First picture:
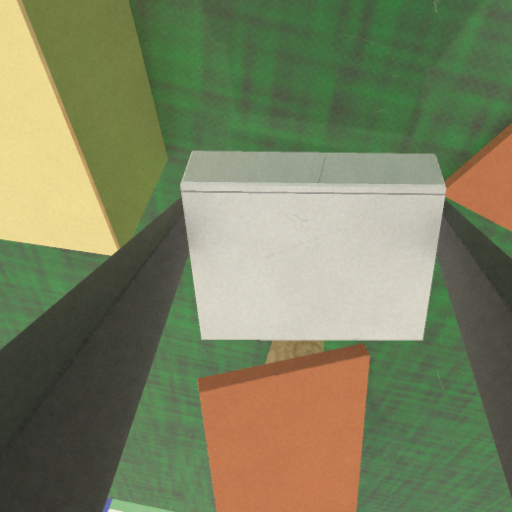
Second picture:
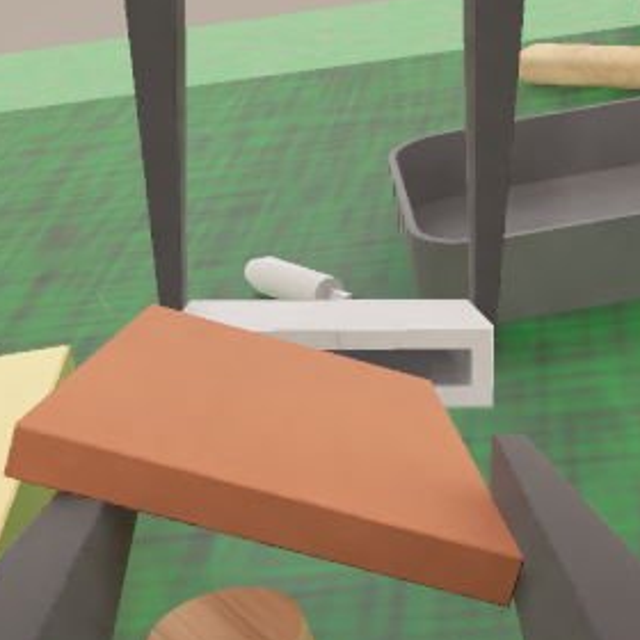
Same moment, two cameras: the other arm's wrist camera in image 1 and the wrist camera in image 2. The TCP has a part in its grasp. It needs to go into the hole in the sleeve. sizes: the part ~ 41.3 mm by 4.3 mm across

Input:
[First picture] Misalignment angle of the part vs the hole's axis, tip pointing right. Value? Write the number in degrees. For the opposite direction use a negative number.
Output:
0

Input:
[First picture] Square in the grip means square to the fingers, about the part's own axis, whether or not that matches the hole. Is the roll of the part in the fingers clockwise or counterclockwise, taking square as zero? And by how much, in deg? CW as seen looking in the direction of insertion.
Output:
16° clockwise

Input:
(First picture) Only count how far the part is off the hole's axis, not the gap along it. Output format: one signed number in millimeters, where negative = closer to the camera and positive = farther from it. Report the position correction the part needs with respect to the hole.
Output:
3.4

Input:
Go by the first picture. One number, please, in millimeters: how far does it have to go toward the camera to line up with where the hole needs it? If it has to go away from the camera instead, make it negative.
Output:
-3.4 mm

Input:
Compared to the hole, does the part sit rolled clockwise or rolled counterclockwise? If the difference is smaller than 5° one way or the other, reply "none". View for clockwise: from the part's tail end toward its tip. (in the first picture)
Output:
Clockwise

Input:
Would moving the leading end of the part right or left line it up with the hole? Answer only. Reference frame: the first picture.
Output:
Right
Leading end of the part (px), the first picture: (285, 366)
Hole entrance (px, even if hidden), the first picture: (312, 321)
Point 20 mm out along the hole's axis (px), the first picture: (312, 378)
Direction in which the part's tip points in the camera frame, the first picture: [0.03, -0.82, -0.57]
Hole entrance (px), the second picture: (332, 369)
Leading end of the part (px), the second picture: (288, 356)
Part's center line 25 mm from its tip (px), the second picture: (285, 382)
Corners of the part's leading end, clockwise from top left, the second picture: (152, 303), (429, 380), (421, 408), (145, 332)
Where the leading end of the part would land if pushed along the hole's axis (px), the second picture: (289, 346)
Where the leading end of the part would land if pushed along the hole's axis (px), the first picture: (284, 332)

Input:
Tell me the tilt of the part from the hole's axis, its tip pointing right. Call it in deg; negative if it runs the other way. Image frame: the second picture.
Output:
0

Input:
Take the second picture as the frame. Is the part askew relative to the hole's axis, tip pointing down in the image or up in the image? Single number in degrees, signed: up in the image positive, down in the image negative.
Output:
0
